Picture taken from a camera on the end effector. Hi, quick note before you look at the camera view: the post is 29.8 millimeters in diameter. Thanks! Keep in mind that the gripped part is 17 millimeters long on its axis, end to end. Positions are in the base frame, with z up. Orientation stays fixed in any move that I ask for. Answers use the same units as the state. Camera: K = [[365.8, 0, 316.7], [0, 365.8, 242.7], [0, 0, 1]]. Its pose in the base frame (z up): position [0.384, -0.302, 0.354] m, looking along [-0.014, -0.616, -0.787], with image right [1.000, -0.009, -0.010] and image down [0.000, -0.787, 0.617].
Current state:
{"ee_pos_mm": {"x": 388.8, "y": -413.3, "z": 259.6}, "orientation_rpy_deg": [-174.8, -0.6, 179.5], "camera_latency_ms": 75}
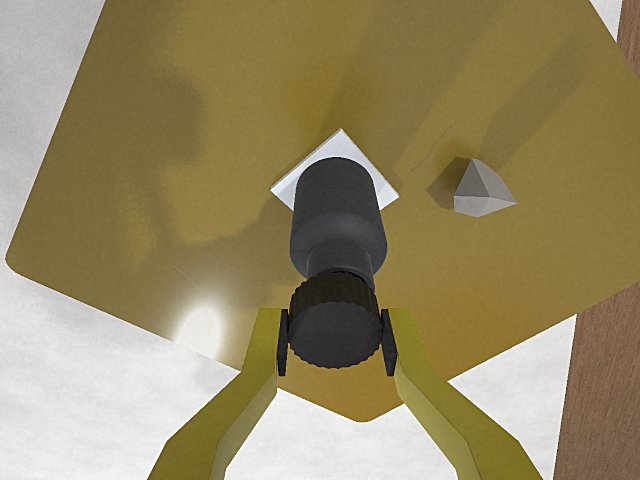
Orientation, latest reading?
[-174.8, -0.6, 179.5]
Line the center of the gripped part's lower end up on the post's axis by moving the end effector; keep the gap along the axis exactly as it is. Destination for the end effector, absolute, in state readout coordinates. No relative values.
{"x": 392.0, "y": -413.9, "z": 259.6}
